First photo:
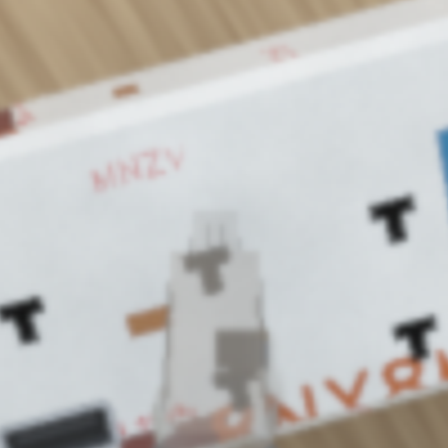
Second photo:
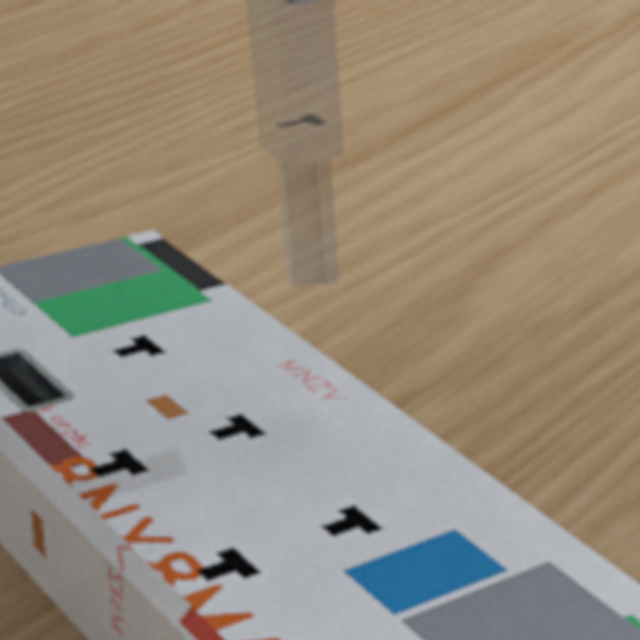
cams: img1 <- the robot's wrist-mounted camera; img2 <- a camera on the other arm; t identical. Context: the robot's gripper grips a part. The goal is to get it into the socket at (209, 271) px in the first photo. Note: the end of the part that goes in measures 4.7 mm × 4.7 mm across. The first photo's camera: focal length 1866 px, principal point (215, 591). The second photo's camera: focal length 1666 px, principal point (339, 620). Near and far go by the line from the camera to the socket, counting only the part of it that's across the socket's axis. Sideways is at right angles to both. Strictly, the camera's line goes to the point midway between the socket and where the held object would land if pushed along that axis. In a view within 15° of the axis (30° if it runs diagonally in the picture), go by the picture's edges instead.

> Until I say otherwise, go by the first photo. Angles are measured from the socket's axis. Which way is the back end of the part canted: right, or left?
It's canted left.
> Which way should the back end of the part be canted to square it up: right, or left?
It should be canted right.
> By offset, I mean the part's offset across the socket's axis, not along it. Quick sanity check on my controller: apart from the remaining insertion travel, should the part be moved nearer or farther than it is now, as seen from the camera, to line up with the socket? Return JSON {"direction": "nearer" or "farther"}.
{"direction": "farther"}
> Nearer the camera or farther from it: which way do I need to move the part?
Farther from it.
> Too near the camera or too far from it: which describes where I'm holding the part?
Too near the camera.
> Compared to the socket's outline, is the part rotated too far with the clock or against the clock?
with
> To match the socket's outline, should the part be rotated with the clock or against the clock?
against
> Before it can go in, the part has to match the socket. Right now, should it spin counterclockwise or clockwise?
counterclockwise
